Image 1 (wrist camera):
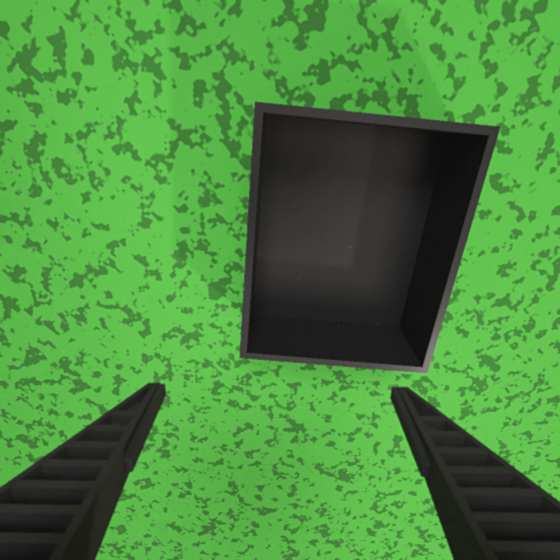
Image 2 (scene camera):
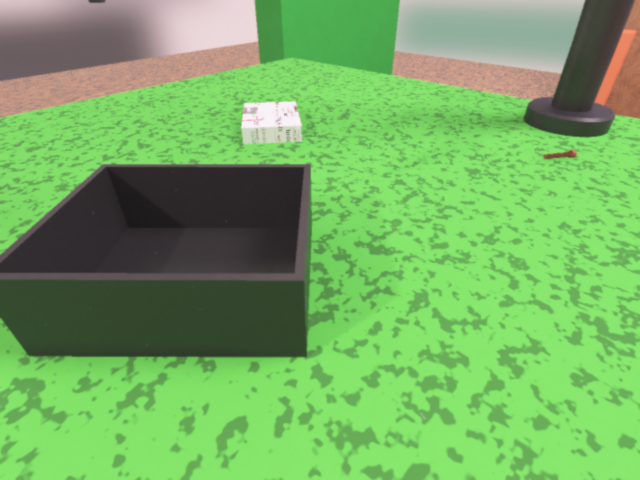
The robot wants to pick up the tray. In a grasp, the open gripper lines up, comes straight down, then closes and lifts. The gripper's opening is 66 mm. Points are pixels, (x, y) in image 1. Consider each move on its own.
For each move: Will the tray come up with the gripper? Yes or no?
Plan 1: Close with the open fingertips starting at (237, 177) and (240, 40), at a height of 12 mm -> No
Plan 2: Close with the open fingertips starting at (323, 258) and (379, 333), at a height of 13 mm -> No
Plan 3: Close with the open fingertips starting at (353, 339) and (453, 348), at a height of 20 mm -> No
